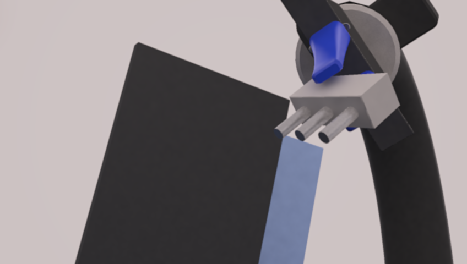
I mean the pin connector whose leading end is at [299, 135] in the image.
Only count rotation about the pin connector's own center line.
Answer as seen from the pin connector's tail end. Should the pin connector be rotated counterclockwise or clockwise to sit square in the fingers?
Clockwise
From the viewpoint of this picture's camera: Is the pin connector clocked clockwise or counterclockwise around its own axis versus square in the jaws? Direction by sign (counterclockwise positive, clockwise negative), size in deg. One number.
-16
